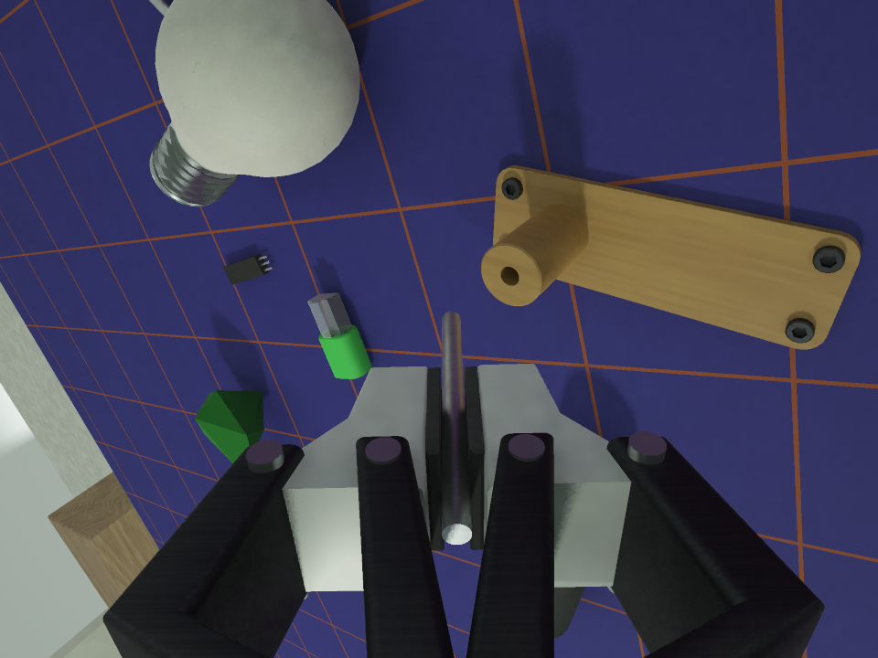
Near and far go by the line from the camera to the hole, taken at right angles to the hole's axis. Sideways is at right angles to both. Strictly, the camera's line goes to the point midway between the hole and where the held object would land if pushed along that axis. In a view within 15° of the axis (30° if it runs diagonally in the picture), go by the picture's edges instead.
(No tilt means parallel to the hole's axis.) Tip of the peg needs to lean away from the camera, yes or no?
No
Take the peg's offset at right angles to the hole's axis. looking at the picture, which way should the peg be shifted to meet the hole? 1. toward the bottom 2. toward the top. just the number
1
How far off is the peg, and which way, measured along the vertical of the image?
1.1 mm toward the top
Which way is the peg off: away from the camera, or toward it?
away
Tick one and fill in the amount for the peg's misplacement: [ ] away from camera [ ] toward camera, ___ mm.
Away from camera, 1.5 mm
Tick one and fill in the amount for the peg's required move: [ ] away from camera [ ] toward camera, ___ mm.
Toward camera, 1.5 mm
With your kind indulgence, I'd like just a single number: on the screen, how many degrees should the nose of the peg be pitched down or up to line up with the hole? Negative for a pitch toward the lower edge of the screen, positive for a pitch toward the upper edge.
-23°
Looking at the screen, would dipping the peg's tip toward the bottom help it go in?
Yes
